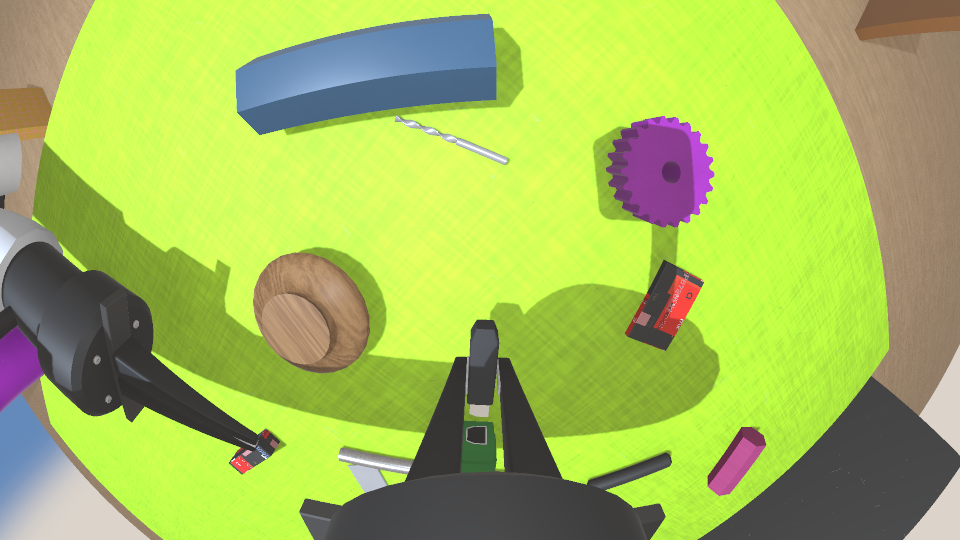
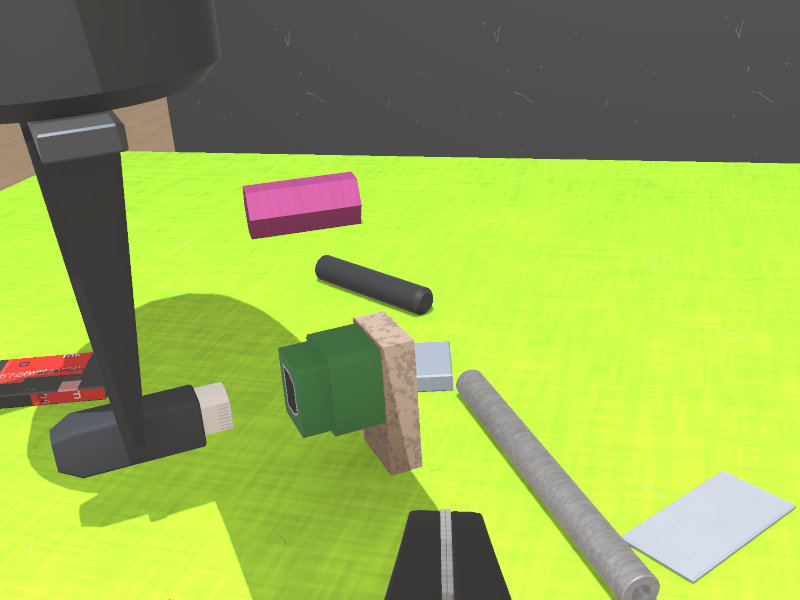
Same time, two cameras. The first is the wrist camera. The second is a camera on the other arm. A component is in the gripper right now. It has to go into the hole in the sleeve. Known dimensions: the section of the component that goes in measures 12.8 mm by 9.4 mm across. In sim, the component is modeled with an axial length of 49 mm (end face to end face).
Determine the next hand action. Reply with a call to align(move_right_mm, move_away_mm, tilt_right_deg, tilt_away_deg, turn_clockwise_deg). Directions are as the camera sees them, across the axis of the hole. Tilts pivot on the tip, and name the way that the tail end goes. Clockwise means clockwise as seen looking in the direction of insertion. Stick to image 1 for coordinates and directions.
align(0.0, 0.2, 0, 0, 0)
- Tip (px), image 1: (478, 409)
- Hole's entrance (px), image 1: (476, 434)
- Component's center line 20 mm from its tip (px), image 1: (481, 377)
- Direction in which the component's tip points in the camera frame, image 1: [-0.04, 0.95, 0.32]
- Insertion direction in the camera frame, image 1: [-0.04, 0.95, 0.32]
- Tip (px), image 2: (228, 407)
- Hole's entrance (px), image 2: (290, 392)
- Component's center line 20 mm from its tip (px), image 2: (160, 424)
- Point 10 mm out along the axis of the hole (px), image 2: (258, 400)
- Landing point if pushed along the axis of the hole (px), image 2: (290, 391)
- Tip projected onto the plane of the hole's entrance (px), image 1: (476, 435)
